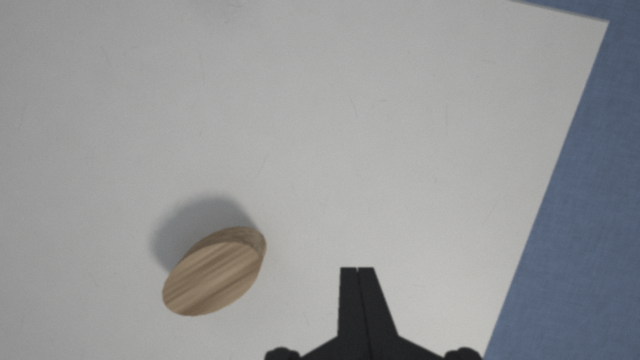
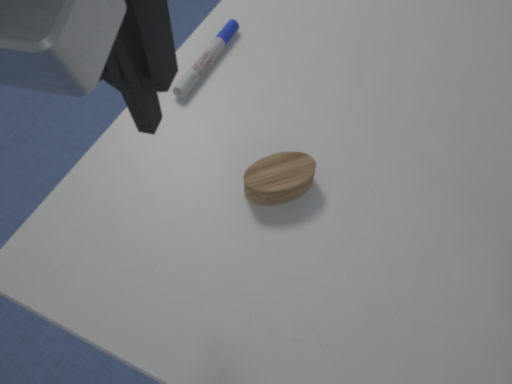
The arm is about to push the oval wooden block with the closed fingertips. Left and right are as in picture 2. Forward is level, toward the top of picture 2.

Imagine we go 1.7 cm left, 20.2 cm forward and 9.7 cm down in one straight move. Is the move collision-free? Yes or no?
Yes
